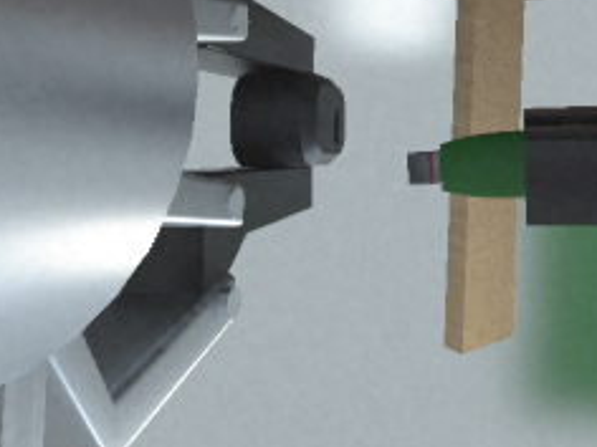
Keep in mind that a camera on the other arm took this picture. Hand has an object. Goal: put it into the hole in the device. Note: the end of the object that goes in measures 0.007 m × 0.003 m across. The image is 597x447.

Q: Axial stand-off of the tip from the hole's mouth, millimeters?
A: 16.1 mm

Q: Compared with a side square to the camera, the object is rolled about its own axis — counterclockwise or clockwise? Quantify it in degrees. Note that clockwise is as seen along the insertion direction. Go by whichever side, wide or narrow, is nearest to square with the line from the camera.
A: Unclear from this view: somewhere between 9° clockwise and 27° counterclockwise. I'd look again from closer, or from another side.

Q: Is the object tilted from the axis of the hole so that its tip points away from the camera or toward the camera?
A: Away

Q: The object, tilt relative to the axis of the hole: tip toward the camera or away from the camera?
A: Away

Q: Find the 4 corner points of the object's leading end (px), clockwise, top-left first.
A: (407, 152), (412, 151), (413, 184), (408, 185)

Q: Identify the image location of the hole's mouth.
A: (336, 125)

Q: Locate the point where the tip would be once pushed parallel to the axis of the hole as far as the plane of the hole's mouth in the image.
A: (334, 169)

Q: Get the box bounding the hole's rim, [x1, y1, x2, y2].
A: [334, 107, 339, 143]

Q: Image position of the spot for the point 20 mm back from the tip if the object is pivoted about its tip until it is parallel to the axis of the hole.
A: (504, 167)

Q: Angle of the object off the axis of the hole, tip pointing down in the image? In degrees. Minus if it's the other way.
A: 2

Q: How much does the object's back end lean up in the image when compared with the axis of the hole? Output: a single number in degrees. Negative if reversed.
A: 2

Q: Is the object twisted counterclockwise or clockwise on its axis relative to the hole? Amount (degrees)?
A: Unclear from this view: probably between 10° clockwise and 26° counterclockwise. A closer look or another angle would help.

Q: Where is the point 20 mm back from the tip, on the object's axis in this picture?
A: (502, 165)

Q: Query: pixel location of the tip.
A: (410, 168)

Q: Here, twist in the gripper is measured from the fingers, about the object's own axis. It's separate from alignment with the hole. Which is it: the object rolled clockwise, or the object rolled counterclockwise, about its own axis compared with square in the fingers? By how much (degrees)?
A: Unclear from this view: somewhere between 31° clockwise and 5° counterclockwise. A closer look or another angle would help.
